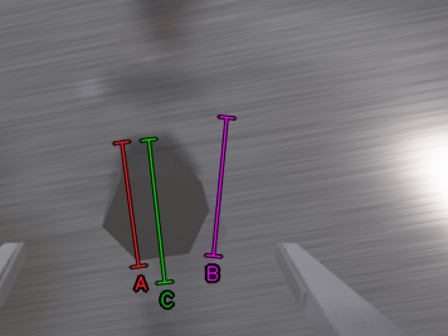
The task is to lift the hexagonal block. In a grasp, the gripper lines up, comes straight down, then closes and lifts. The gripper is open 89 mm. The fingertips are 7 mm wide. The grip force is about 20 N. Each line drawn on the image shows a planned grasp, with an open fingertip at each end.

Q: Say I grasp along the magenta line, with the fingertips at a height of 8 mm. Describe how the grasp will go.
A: The fingers miss it, and close on air.
